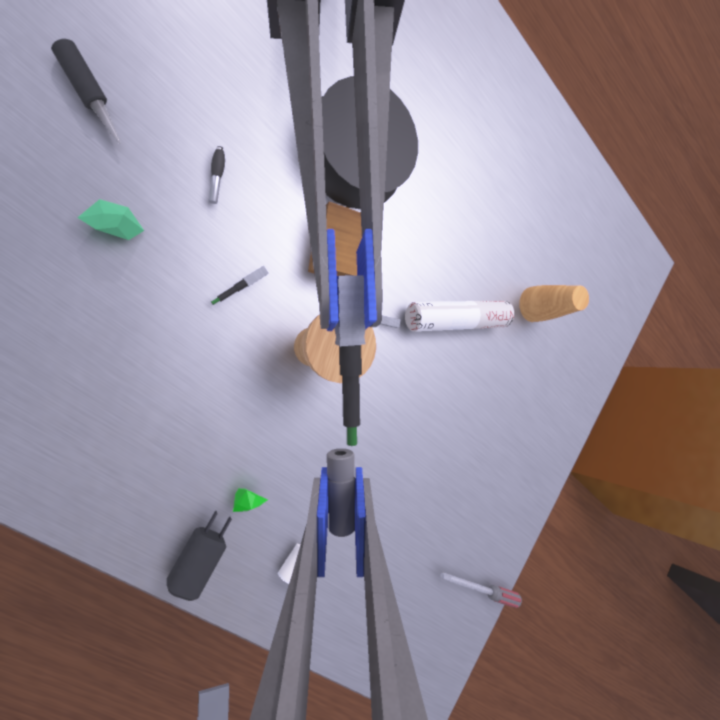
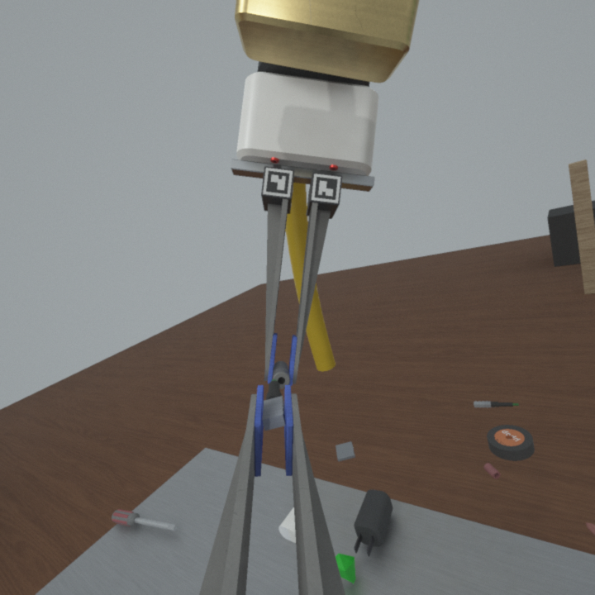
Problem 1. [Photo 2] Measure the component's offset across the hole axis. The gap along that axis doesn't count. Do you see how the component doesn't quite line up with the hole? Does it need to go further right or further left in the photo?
It needs to go further right.
